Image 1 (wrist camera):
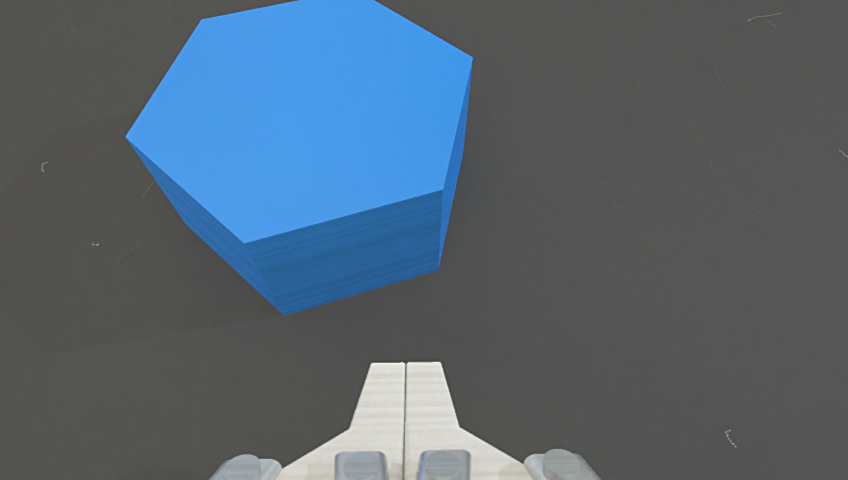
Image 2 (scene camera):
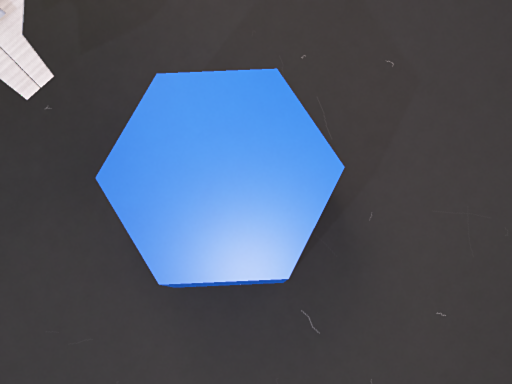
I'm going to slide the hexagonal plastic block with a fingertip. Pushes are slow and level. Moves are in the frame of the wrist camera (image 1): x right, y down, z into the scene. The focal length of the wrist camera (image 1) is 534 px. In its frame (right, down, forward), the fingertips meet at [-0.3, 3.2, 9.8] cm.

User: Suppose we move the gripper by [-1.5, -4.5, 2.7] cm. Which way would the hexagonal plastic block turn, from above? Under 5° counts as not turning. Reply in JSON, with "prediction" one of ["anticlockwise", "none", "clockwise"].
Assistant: {"prediction": "none"}
